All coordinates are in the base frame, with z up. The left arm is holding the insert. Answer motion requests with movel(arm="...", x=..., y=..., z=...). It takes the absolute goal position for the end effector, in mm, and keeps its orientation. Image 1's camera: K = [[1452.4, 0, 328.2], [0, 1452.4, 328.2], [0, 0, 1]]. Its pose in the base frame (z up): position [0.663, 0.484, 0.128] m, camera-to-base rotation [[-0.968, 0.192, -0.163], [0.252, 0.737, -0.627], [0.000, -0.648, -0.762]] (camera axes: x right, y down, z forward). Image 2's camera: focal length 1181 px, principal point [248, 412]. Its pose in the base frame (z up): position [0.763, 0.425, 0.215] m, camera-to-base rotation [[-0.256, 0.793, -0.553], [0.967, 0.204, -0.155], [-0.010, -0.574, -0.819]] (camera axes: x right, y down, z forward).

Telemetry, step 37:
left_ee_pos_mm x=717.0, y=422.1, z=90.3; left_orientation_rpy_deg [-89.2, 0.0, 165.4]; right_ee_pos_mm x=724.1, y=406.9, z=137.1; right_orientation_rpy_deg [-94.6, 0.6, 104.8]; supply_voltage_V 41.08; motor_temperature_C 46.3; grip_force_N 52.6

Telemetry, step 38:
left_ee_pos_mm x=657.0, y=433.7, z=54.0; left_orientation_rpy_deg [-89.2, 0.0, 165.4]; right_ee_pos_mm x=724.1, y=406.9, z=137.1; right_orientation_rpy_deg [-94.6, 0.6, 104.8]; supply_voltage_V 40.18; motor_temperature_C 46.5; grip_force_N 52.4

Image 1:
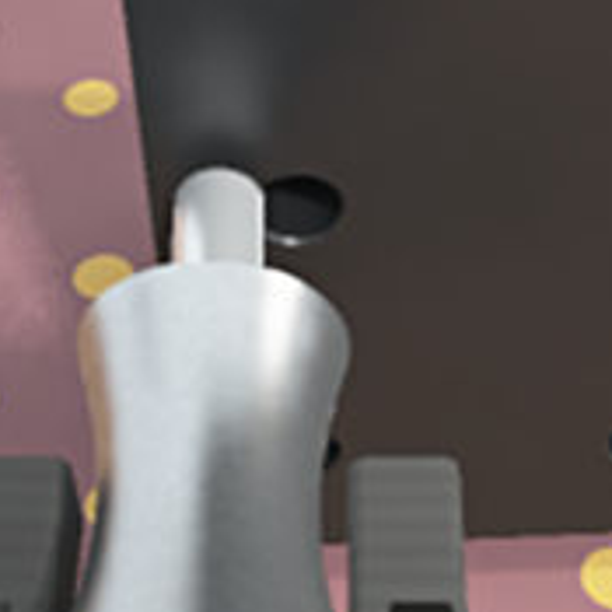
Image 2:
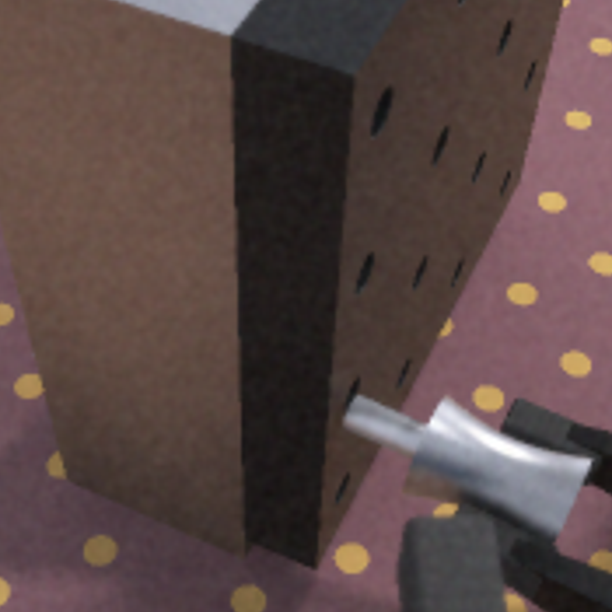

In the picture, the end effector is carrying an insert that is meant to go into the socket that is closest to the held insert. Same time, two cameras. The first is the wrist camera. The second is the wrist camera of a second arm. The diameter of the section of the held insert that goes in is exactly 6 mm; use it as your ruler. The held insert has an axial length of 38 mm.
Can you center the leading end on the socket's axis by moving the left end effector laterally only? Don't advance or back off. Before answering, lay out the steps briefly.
Now at x=657.0, y=433.7, z=54.0
Move by x=-5.3, y=1.1, z=-3.3
x: 657.0 - 5.3 = 651.7
y: 433.7 + 1.1 = 434.8
z: 54.0 - 3.3 = 50.7
=> movel(arm="left", x=651.7, y=434.8, z=50.7)
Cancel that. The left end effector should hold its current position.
movel(arm="left", x=657.0, y=433.7, z=54.0)
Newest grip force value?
52.4 N
